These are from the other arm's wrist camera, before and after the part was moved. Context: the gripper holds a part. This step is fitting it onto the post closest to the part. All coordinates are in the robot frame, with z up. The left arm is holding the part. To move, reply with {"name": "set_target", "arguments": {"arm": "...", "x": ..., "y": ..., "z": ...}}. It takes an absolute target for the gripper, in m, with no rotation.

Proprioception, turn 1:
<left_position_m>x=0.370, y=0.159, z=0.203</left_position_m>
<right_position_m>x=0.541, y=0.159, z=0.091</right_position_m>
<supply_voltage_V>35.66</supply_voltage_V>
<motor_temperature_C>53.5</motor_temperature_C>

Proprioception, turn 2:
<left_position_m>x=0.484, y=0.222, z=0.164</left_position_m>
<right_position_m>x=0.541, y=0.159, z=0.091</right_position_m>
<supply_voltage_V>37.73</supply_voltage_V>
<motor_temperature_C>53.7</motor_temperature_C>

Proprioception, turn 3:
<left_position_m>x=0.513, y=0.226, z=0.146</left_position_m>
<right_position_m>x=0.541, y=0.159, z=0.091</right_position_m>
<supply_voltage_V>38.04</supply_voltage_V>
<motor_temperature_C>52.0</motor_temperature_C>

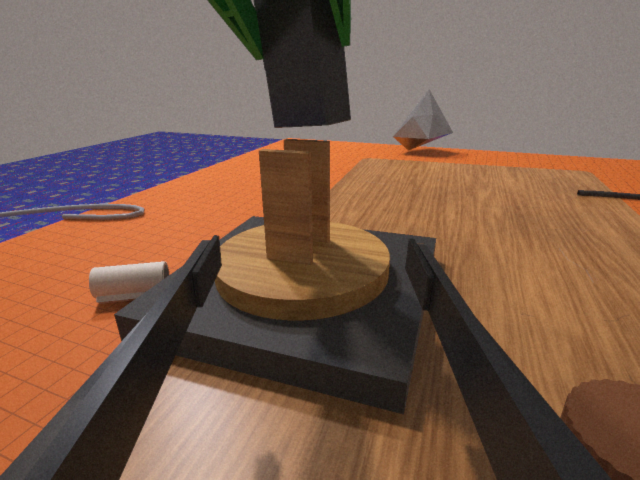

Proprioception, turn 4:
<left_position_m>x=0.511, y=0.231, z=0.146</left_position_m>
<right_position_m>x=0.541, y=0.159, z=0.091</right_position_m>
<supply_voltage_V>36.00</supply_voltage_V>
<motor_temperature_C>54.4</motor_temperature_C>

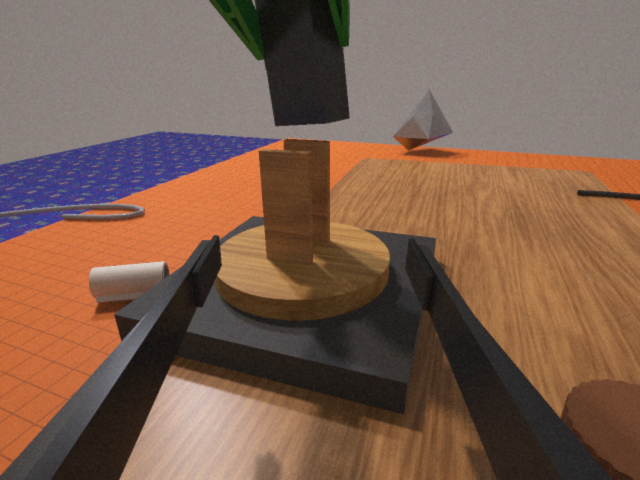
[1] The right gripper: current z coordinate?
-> 0.091

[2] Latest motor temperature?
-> 54.4 C

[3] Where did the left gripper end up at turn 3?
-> x=0.513, y=0.226, z=0.146

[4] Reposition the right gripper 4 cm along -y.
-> {"name": "set_target", "arguments": {"arm": "right", "x": 0.541, "y": 0.119, "z": 0.091}}
